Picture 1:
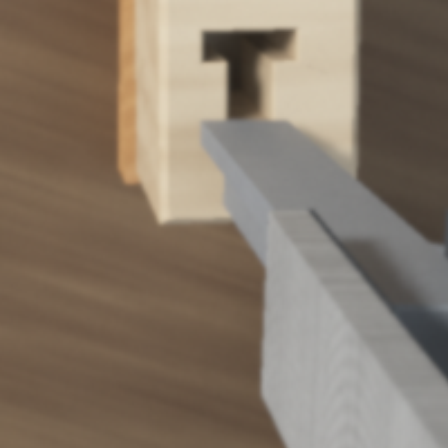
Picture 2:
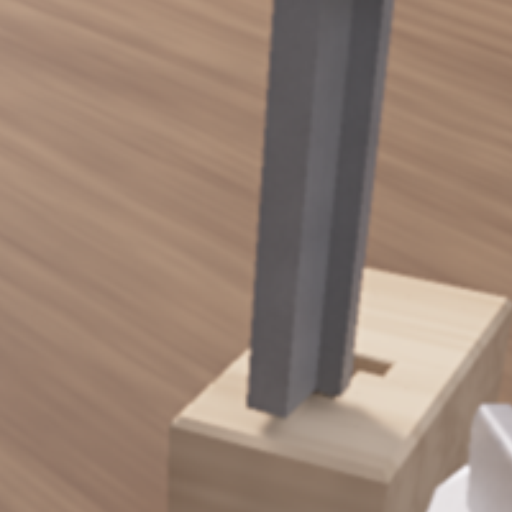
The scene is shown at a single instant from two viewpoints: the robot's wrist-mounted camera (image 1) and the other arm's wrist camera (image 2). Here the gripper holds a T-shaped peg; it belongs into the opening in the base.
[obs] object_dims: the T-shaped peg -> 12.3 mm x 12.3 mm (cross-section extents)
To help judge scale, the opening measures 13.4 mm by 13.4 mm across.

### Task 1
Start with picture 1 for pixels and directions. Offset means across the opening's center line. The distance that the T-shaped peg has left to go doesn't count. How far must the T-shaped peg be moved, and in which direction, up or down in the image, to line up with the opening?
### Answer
12.0 mm up

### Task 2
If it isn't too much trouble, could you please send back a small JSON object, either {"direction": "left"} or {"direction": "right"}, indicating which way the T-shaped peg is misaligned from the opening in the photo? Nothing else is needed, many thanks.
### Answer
{"direction": "left"}
